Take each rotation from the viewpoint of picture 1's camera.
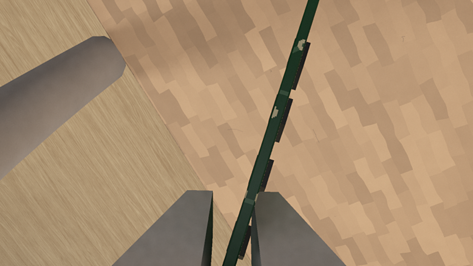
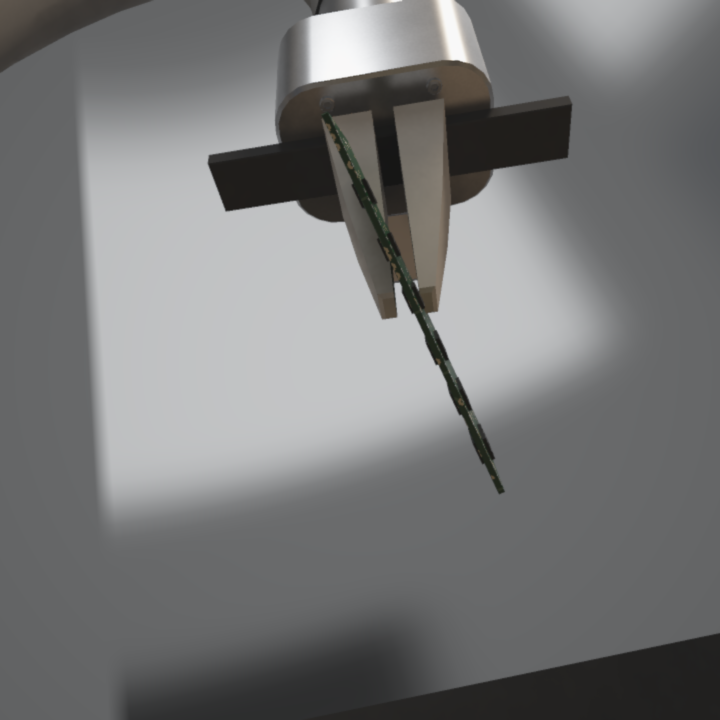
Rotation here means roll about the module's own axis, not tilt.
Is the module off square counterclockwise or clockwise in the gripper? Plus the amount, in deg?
17 degrees clockwise

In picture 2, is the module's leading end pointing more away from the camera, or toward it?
toward
